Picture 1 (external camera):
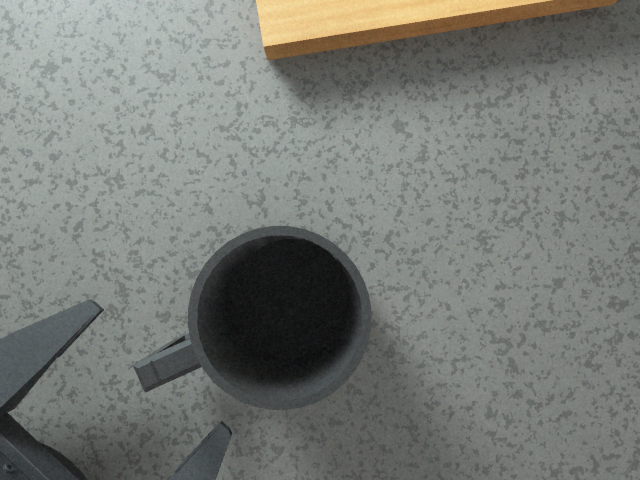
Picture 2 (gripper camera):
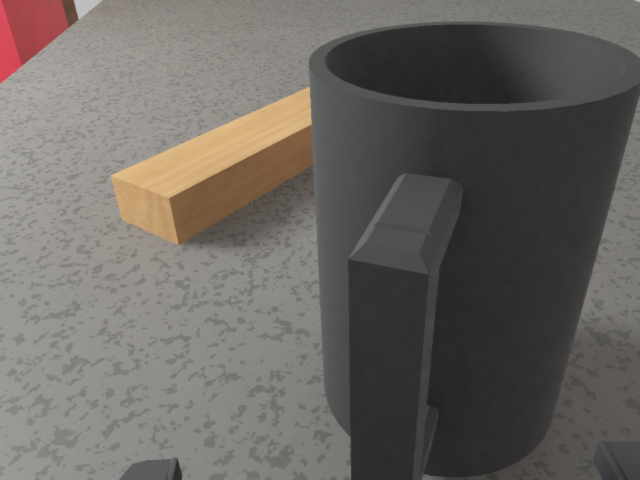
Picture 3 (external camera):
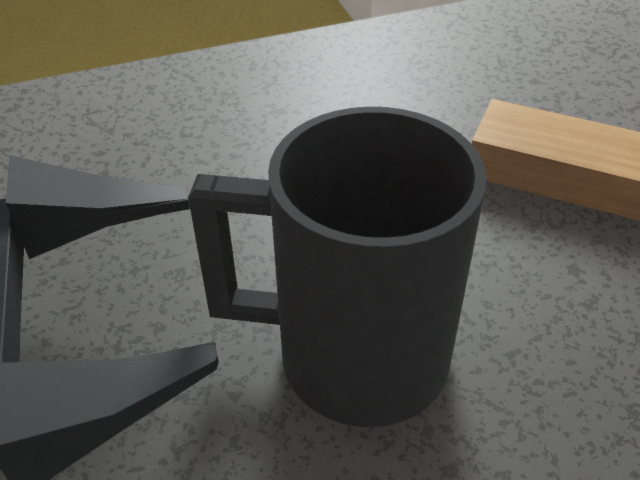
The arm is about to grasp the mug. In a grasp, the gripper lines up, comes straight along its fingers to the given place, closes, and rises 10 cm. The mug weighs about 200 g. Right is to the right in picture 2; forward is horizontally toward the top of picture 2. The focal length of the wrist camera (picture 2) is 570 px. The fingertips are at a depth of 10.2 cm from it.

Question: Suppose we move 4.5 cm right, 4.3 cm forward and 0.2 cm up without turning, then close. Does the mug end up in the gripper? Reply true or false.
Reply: false

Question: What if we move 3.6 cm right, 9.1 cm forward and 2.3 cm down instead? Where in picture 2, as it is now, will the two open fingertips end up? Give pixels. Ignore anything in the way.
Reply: [354, 269] and [575, 260]

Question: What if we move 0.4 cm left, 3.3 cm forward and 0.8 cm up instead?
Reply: [187, 312] and [522, 298]

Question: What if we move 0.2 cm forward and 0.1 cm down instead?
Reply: [182, 459] and [588, 443]

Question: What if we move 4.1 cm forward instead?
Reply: [215, 317] and [525, 304]

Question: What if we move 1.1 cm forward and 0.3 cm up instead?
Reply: [189, 405] and [575, 390]

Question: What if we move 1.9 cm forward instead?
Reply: [199, 387] and [558, 372]
